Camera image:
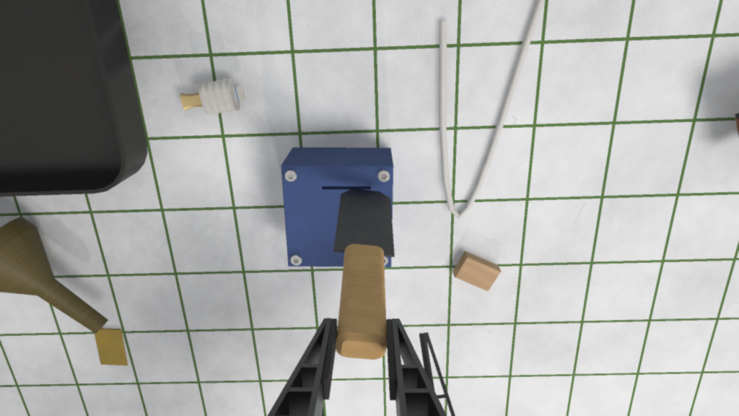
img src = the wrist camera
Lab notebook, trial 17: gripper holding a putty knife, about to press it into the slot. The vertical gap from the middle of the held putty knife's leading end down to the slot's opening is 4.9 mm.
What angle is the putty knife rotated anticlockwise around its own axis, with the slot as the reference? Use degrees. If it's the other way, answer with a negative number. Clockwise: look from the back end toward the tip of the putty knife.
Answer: -6
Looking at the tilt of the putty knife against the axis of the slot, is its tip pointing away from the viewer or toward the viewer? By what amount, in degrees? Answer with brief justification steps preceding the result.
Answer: If it were straight, the putty knife would be seen about 19° from end-on
It's seen about 27° from end-on
Its back end leans 27 - 19 = 8° away from the viewer, so its tip points toward the viewer
Answer: Toward, 8°
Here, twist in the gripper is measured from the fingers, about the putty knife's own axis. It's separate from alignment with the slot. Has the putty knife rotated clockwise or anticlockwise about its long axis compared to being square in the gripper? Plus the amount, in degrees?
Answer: Clockwise, 6°
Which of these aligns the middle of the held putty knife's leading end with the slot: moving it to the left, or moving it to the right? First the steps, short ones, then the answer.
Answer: Tip at (365, 190), slot at (346, 187)
Gap along the axis ≈ 4.9 mm
Pushed straight in, it lands at (366, 187)
Its miss has a component of 19.5 px to the right
Scale that way ≈ 1.75 px/mm
Offset = 19.5 / 1.75 = 11.1 mm
Answer: Left
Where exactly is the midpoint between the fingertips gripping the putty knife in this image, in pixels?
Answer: (361, 327)
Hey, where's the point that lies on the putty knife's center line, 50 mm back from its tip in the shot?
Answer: (364, 238)
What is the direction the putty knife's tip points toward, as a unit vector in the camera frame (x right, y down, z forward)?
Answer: [0.01, -0.49, 0.87]
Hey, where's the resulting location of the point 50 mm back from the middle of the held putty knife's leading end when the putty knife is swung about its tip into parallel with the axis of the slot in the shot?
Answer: (364, 226)
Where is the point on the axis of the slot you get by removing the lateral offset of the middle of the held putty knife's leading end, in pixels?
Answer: (345, 190)
